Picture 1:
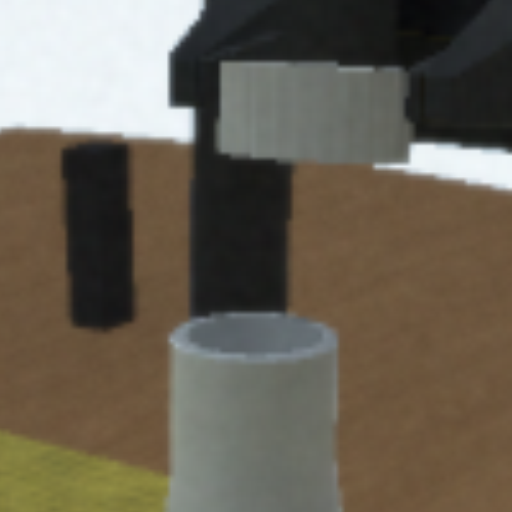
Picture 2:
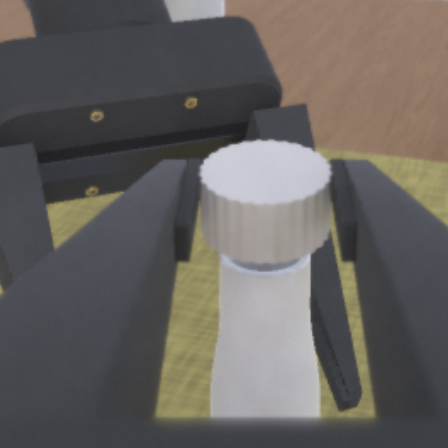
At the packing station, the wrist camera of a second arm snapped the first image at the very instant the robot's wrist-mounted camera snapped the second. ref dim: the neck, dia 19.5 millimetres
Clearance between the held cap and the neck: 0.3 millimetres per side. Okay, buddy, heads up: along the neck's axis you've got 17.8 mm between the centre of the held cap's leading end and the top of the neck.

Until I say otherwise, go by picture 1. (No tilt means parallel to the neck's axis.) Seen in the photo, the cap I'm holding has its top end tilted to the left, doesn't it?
No

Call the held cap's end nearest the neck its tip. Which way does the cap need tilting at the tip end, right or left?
Right

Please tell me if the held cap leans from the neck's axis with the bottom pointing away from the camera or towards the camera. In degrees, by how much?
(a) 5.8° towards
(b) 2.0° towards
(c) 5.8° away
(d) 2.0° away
a

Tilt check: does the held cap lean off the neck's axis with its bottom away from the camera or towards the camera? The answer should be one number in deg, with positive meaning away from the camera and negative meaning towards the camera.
-5.8

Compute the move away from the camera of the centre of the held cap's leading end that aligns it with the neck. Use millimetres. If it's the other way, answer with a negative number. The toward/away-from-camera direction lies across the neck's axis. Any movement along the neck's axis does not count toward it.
-22.7

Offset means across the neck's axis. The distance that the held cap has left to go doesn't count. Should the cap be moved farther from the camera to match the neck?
No
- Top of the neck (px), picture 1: (254, 334)
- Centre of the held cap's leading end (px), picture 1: (314, 155)
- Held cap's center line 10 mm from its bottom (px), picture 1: (317, 79)
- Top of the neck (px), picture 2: (265, 253)
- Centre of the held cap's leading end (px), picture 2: (265, 226)
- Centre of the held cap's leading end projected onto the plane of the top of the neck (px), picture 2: (265, 312)
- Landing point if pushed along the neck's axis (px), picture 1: (312, 285)
